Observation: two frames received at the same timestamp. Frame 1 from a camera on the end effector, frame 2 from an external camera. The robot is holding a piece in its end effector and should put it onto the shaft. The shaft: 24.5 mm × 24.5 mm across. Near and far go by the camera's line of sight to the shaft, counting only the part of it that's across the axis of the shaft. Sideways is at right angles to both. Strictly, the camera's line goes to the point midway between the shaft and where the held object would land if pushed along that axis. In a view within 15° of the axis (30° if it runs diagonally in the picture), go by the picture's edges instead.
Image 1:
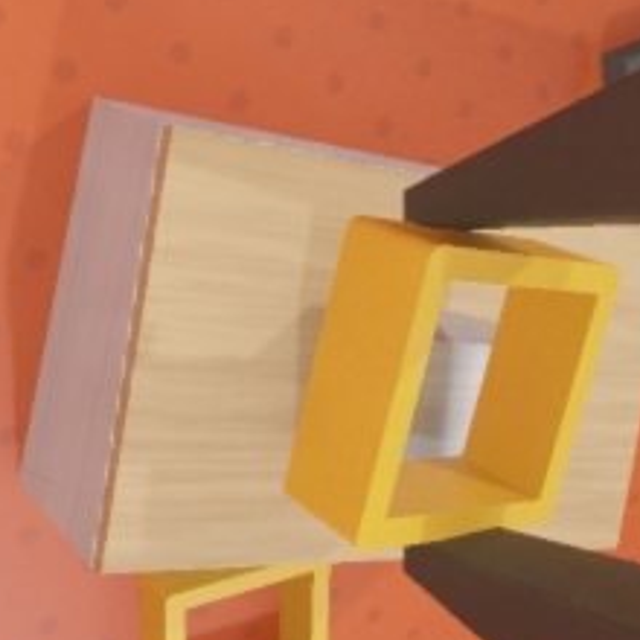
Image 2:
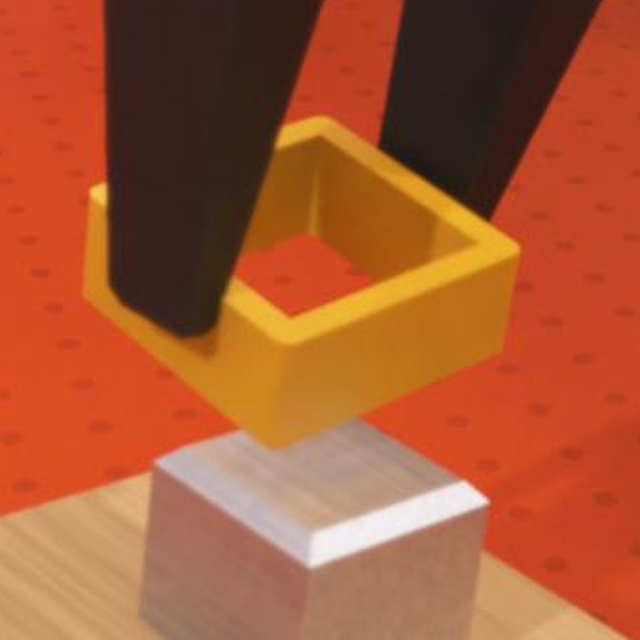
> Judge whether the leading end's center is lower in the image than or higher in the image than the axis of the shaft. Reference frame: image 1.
Higher
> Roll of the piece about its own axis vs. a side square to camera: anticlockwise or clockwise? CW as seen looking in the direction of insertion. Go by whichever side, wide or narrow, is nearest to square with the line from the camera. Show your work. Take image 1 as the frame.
Across its leading end, its midline runs from [383, 486] to [451, 227]
Square to the camera, that would run from [355, 483] to [477, 237]
So it's rolled about 17° anticlockwise
So: Anticlockwise
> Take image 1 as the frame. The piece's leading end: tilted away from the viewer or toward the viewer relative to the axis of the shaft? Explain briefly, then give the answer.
If it were straight, the piece would be seen about 40° from end-on
It's seen about 50° from end-on
Its back end leans 50 - 40 = 10° away from the viewer, so its leading end points toward the viewer
So: Toward
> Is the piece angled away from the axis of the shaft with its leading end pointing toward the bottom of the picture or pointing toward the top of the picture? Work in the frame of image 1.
Up
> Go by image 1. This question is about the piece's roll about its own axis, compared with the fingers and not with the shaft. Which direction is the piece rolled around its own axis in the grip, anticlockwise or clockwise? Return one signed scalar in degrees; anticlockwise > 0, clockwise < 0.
-4
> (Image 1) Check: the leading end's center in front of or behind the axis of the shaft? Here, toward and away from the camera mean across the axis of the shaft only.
In front
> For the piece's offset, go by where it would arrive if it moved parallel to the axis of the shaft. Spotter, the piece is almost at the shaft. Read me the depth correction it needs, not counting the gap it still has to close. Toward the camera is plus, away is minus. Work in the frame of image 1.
-18.0 mm
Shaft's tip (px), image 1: [467, 418]
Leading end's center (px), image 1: [416, 359]
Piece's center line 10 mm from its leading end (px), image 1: [477, 390]
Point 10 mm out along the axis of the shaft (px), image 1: [517, 439]
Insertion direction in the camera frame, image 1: [-0.50, -0.14, 0.85]
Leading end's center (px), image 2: [293, 322]
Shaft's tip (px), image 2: [323, 464]
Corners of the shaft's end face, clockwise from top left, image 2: [182, 447], [332, 403], [464, 481], [313, 533]
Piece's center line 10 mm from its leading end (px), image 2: [303, 245]
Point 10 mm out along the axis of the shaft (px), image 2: [334, 375]
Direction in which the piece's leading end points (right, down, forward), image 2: [-0.15, 0.87, 0.48]
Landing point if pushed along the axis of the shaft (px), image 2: [286, 384]
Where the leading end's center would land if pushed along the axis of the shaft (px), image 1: [381, 347]
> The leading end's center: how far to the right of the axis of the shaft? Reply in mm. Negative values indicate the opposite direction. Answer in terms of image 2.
-5.0
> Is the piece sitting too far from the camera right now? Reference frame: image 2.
Yes
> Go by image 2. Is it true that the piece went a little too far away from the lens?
Yes
